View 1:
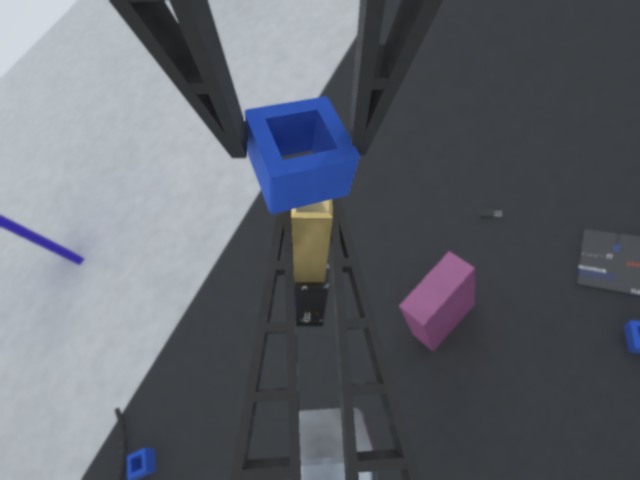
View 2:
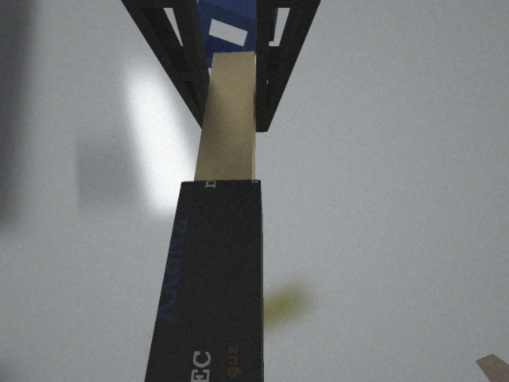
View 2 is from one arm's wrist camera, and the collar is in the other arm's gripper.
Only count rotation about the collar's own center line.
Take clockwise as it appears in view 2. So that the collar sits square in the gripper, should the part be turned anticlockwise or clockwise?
anticlockwise
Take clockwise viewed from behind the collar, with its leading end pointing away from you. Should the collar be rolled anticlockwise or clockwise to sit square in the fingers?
clockwise
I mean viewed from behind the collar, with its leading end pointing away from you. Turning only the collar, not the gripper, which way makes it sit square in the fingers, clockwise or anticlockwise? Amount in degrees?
clockwise, 20°
